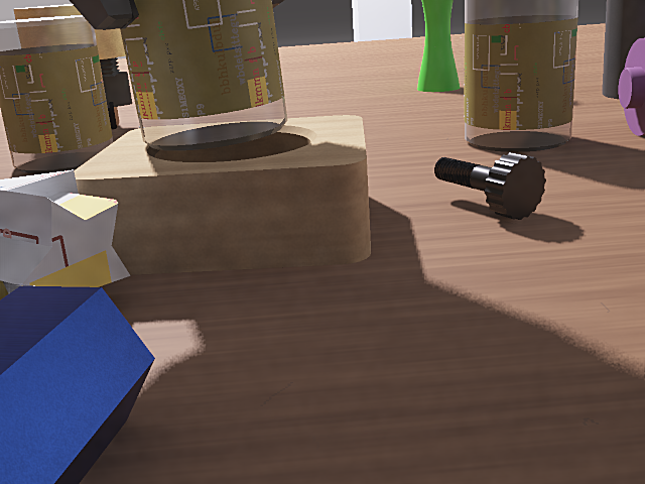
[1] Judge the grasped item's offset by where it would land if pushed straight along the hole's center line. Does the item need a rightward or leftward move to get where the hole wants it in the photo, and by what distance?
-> Rightward, 4.6 mm
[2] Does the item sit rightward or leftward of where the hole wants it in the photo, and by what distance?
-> Leftward, 4.6 mm
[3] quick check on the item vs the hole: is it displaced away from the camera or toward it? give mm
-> away from the camera, 5.9 mm
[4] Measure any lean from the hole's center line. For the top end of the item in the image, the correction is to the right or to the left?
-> right
